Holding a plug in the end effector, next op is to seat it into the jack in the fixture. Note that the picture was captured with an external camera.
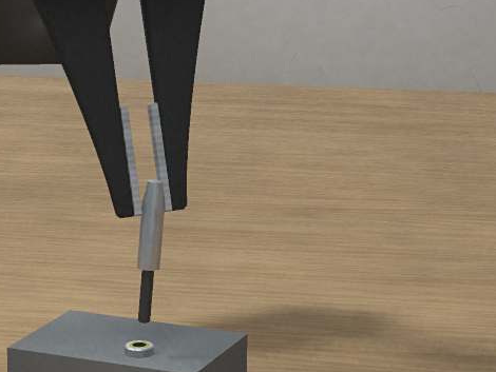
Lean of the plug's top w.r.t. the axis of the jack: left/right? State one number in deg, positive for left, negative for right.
-5
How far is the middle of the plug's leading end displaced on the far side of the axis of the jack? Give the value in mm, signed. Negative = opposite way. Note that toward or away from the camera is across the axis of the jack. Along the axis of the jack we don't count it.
-5
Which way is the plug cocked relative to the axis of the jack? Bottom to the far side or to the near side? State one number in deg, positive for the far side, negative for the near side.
-2
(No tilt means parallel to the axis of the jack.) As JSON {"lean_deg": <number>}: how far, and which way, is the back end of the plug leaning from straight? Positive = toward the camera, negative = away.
{"lean_deg": -2}
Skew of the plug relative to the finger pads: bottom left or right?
left
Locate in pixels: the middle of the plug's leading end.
(143, 322)
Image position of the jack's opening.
(139, 344)
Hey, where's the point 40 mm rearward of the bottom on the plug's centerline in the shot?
(153, 200)
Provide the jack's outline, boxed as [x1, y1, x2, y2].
[132, 342, 146, 347]
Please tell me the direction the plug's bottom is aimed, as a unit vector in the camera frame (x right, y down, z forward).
[-0.09, 0.98, 0.17]
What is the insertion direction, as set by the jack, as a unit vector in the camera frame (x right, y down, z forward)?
[-0.01, 0.98, 0.22]
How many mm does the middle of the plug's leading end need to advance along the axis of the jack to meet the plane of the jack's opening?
9 mm
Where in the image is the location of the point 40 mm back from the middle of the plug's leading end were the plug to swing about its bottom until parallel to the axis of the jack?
(143, 201)
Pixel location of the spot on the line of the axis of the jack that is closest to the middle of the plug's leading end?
(139, 317)
